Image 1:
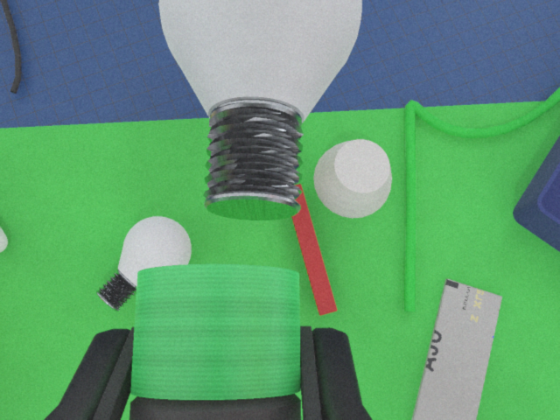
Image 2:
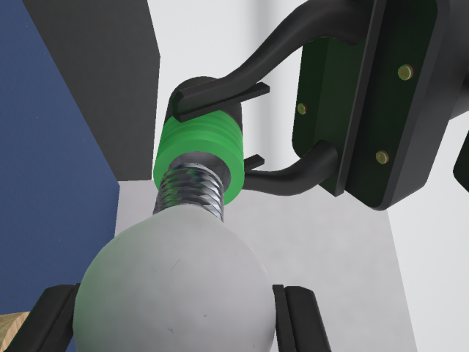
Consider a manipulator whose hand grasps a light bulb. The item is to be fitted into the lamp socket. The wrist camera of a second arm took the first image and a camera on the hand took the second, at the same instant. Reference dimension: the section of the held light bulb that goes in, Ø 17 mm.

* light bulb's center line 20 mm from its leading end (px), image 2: [185, 242]
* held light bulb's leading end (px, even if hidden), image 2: [191, 188]
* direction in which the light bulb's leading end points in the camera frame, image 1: [-0.03, 0.97, -0.23]
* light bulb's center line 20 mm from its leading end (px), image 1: [257, 102]

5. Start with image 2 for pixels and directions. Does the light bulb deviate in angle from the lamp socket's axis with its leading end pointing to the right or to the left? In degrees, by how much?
0°
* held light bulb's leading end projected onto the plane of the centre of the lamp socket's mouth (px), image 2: [194, 162]

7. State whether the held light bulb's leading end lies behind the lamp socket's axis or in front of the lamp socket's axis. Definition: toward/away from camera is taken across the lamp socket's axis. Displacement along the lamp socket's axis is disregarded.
in front

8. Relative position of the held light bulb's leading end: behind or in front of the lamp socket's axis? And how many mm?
5.0 mm in front
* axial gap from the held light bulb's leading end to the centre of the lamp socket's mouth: 10.9 mm
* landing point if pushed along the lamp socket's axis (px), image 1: [251, 275]
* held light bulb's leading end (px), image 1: [252, 210]
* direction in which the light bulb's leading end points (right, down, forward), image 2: [-0.01, -0.59, 0.81]
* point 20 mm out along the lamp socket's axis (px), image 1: [222, 158]

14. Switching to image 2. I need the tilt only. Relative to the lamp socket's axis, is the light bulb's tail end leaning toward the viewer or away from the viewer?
toward

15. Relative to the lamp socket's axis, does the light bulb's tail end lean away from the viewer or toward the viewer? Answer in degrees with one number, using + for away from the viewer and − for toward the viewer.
-2
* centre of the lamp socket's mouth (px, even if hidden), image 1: [219, 274]
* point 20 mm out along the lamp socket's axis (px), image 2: [194, 227]
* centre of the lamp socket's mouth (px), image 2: [198, 177]
